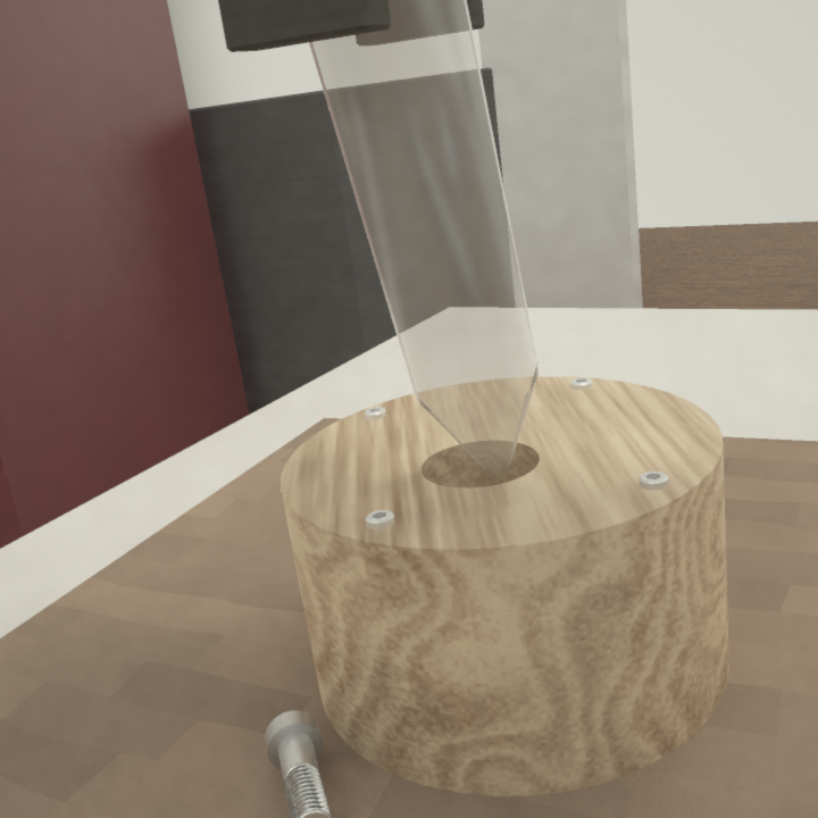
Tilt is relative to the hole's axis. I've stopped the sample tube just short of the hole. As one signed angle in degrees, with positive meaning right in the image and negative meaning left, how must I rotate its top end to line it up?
6°

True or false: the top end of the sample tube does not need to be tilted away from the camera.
False

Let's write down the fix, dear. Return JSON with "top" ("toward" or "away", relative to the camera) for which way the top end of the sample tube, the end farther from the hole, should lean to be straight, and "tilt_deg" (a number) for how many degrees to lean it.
{"top": "away", "tilt_deg": 18}

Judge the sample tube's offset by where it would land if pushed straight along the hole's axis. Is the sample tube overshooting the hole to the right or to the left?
right

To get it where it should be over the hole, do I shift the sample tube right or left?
left

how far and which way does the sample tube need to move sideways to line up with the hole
3.8 mm left

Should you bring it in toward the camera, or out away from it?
Out away from it

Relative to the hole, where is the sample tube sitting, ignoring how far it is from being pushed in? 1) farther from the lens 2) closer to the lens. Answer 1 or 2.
2
